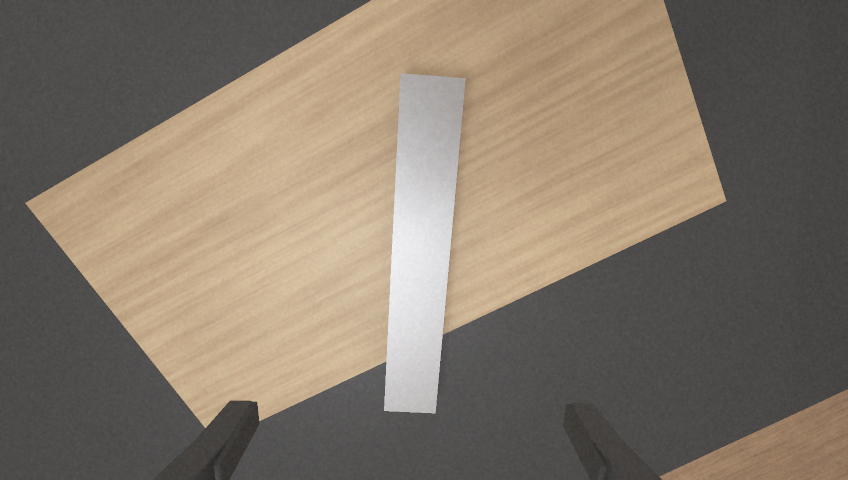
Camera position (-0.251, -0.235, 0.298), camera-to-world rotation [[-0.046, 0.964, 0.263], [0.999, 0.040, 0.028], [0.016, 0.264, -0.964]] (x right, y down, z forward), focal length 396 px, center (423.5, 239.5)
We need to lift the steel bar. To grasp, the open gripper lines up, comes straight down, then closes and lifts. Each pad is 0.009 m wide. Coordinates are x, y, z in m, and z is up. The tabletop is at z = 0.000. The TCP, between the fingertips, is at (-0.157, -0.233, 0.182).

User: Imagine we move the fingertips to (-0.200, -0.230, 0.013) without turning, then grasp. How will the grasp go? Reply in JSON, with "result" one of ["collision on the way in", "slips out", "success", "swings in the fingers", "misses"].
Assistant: {"result": "swings in the fingers"}
